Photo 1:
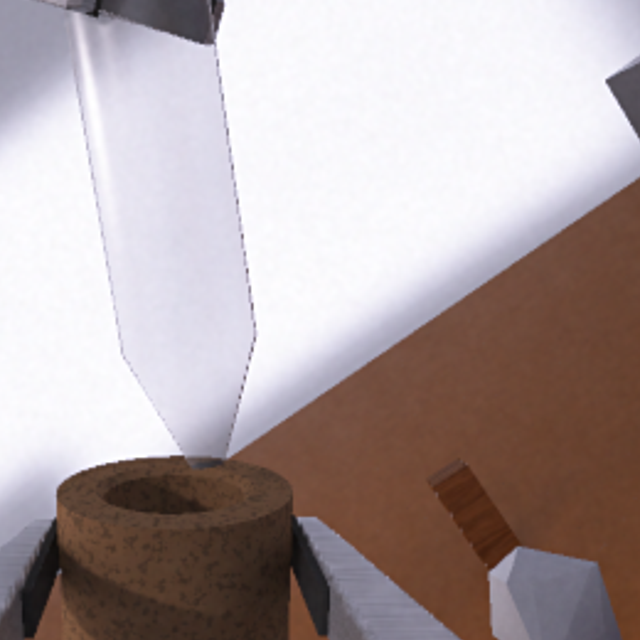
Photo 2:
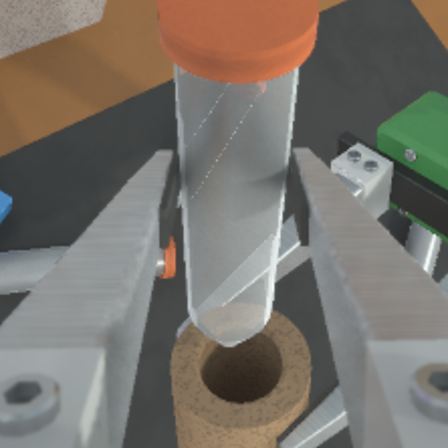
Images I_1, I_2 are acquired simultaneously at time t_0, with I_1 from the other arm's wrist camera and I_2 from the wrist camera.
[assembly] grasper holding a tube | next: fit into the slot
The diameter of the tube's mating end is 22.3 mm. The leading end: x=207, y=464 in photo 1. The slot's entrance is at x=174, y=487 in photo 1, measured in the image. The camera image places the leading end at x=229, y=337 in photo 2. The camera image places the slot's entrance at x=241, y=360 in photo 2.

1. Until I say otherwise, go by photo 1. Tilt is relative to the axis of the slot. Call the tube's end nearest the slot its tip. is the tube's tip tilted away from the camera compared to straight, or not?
no
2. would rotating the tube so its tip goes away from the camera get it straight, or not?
yes
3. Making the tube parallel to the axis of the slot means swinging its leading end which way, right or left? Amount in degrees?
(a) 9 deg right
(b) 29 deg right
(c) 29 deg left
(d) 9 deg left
d
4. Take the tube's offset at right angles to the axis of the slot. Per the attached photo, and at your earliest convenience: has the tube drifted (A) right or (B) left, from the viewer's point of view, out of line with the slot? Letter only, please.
A
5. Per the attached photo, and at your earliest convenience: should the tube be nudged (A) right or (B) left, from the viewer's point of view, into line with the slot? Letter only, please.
B
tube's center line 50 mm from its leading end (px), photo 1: x=159, y=154
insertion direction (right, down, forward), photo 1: [0.01, 0.97, 0.25]
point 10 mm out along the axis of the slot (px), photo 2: x=240, y=338
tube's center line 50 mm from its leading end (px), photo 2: x=231, y=235
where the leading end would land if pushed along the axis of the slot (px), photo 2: x=229, y=346
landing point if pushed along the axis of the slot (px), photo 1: x=207, y=488
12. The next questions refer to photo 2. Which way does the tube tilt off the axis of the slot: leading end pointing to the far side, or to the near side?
far side
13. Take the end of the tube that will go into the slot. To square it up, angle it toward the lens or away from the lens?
Toward the lens
